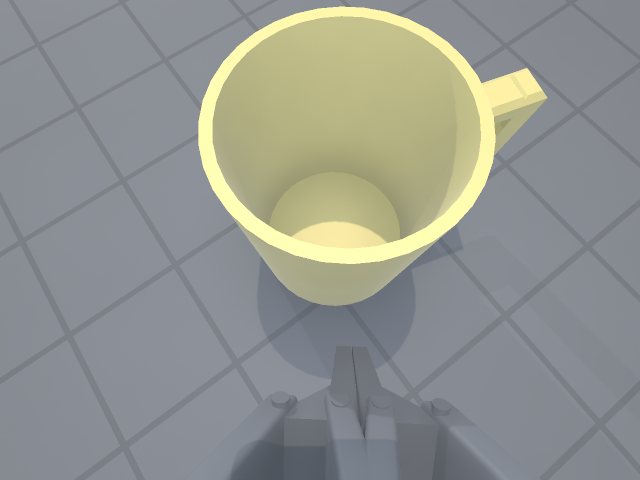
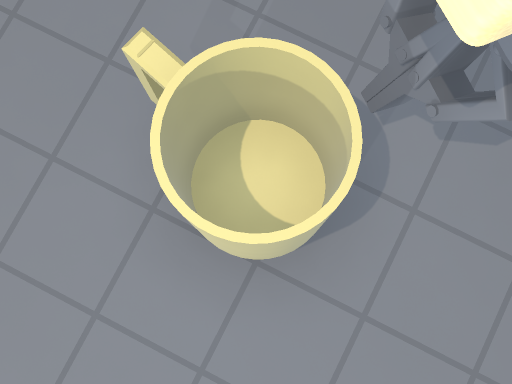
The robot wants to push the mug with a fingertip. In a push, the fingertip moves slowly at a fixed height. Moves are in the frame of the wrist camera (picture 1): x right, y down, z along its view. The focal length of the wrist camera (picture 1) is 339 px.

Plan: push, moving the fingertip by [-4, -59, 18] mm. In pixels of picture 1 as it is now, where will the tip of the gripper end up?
[336, 209]

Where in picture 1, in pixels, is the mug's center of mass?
[351, 197]

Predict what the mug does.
It slides, and turns clockwise by about 10° (seen from above).
